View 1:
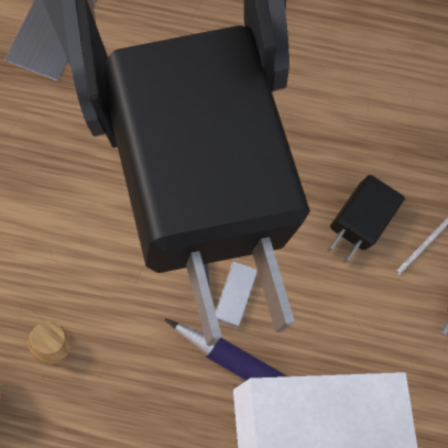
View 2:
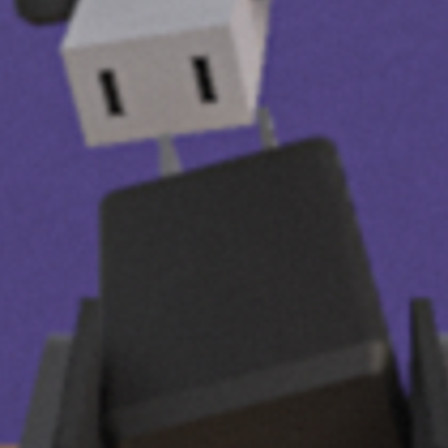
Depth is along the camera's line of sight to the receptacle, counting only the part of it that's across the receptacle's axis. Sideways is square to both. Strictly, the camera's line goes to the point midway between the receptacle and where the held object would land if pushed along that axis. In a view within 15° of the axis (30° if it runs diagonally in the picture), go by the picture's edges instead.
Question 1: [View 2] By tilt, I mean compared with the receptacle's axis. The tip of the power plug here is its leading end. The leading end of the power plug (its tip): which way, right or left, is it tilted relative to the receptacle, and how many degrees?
Left, 9°

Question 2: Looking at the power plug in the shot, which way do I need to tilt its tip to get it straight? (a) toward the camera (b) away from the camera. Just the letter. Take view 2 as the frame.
a

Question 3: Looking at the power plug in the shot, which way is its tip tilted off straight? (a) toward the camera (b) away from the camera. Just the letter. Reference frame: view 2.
b

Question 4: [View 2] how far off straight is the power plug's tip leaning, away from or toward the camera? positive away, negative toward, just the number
+4°

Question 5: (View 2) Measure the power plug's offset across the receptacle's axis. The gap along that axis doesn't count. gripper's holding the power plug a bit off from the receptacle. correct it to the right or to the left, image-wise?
to the left

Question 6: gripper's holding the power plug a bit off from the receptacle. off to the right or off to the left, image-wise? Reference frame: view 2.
to the right

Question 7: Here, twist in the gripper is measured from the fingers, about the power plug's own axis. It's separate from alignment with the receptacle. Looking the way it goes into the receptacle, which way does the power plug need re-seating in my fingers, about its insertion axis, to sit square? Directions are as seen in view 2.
Clockwise

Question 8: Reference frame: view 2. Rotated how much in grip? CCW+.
+14°

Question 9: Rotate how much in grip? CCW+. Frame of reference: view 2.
-14°
